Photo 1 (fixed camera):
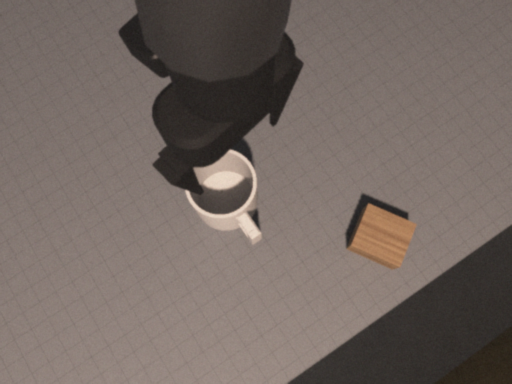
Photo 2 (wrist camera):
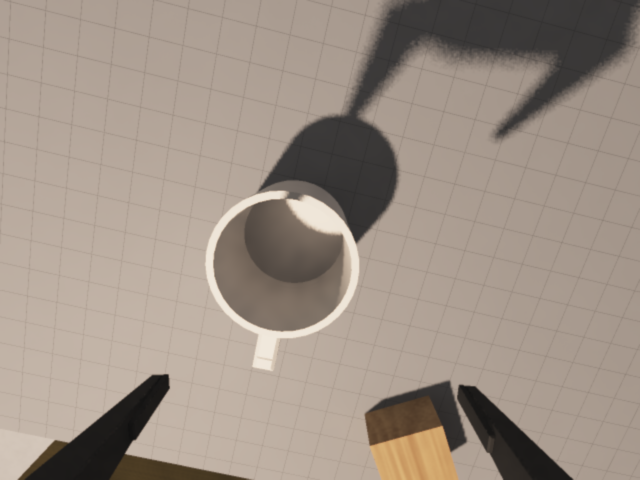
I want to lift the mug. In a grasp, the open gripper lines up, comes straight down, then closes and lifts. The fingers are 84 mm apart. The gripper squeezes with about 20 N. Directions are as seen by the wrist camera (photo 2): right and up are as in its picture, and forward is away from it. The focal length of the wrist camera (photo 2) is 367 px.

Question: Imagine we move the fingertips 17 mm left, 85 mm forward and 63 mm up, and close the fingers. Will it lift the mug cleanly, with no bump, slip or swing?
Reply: No
